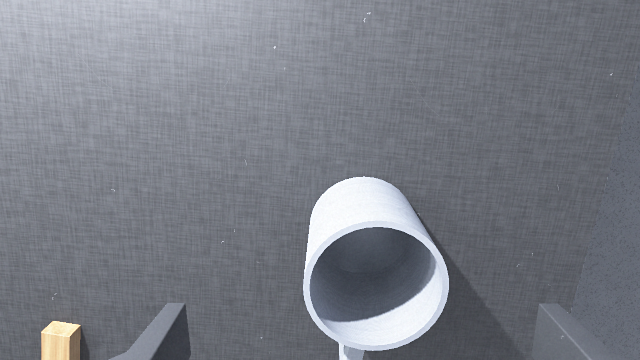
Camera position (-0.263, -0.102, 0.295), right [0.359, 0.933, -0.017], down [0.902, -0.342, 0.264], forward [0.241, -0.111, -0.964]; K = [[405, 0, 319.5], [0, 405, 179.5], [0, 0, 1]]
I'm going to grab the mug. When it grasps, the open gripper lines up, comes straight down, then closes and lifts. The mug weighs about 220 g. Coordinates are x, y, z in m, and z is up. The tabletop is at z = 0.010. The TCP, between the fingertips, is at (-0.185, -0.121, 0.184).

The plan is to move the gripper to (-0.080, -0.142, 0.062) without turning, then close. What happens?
It's held firmly, and lifts cleanly.

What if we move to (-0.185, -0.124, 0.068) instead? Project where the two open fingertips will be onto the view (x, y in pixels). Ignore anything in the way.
(248, 209) and (432, 209)

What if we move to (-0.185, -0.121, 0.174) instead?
(198, 311) and (520, 312)

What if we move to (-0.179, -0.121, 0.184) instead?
(196, 345) and (539, 346)

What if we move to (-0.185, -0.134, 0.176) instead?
(160, 327) and (484, 328)
